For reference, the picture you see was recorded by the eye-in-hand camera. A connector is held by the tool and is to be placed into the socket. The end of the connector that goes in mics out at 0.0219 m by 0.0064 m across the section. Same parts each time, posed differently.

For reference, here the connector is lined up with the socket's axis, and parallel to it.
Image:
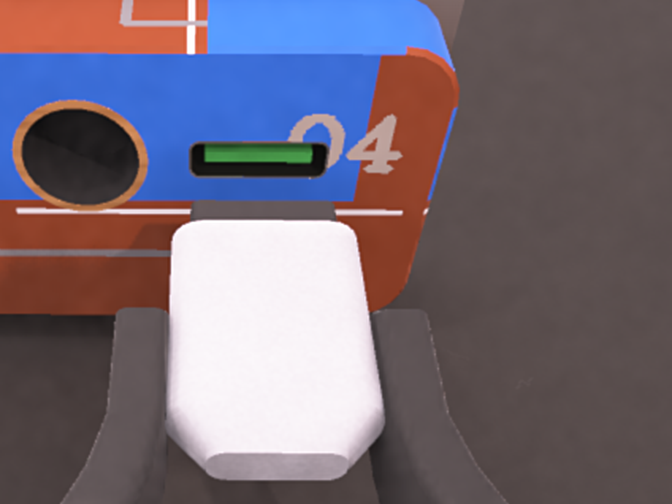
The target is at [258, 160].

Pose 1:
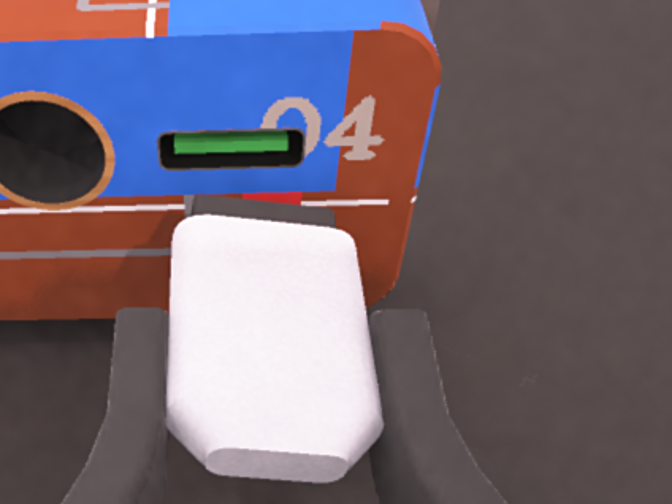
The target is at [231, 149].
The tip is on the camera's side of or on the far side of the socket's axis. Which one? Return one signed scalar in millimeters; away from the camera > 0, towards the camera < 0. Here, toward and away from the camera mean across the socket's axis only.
+6.4

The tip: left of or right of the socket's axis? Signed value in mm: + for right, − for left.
+4.3
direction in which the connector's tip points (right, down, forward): [0.01, -0.79, 0.62]

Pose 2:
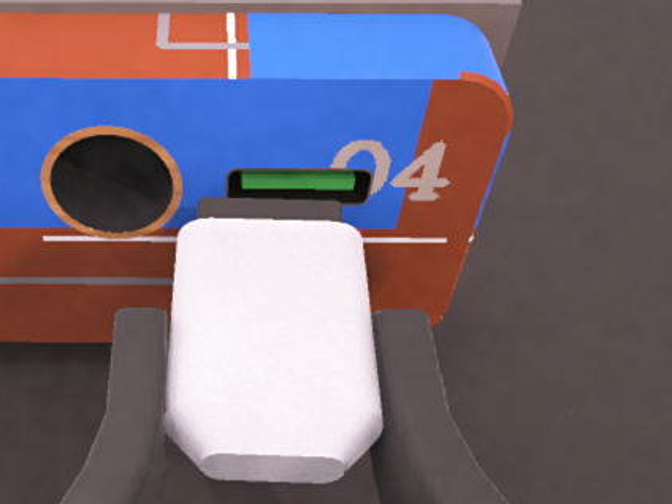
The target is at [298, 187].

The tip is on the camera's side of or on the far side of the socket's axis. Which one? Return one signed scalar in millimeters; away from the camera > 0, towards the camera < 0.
+0.2

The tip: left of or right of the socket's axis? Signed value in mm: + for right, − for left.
-4.9
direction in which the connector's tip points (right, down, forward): [0.04, -0.80, 0.60]

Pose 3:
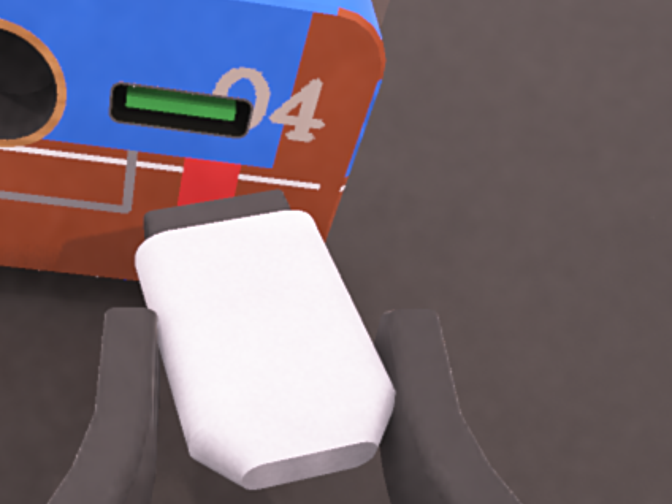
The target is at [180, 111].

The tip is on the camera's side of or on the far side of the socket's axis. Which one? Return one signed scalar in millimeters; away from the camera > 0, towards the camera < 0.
+6.9

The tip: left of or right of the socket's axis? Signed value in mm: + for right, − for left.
+5.2
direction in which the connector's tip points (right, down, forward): [-0.25, -0.79, 0.56]

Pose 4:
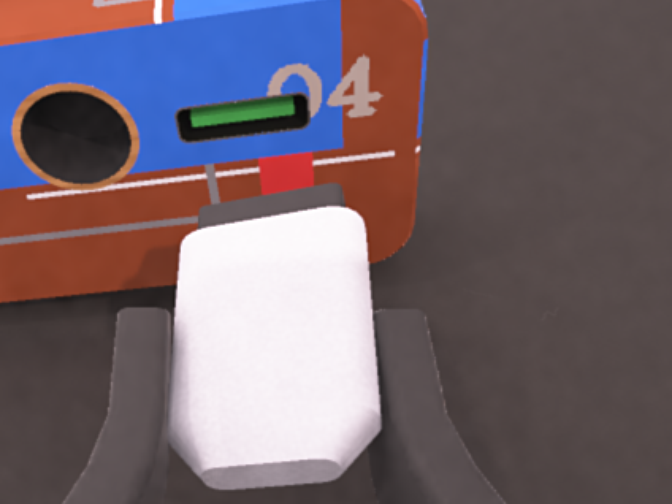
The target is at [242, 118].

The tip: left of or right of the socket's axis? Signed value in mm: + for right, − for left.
+3.8
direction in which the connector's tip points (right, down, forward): [0.05, -0.83, 0.55]

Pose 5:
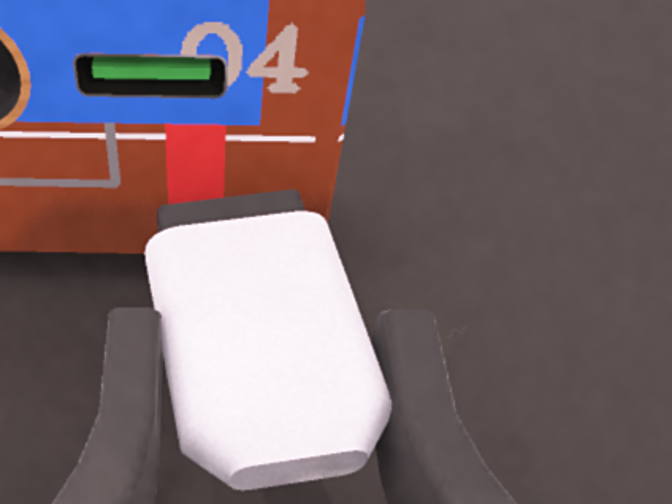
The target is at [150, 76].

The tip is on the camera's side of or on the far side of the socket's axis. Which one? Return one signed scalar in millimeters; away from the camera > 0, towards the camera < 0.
+12.8

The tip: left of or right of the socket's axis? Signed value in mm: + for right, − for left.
+12.7
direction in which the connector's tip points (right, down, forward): [-0.17, -0.81, 0.56]

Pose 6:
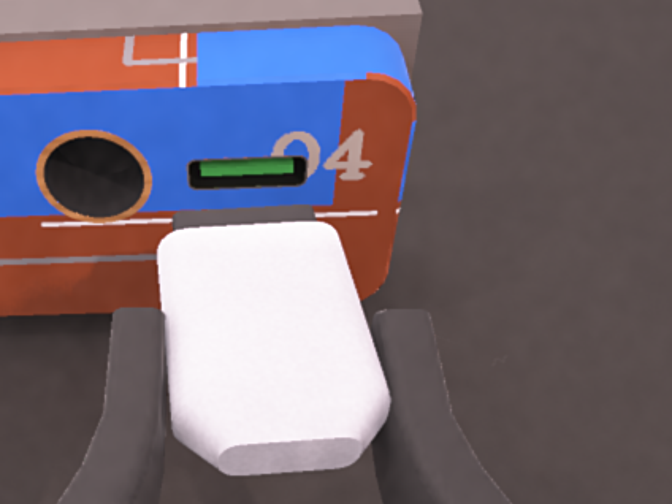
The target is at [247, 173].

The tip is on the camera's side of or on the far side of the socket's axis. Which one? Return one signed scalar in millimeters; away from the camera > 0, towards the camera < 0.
-13.1

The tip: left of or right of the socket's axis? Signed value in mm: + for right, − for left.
-1.1
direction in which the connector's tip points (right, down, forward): [-0.09, -0.74, 0.67]

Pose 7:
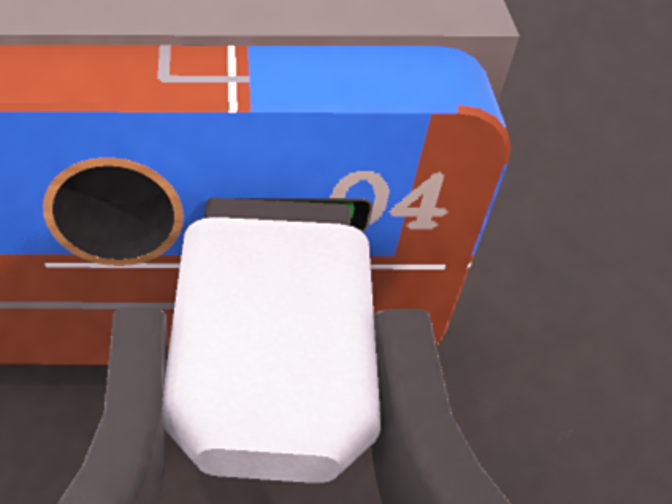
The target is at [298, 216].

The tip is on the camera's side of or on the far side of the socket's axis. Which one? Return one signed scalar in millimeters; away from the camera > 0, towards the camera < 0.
-2.9

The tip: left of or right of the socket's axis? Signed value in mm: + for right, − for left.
-3.4
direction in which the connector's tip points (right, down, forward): [0.08, -0.79, 0.61]
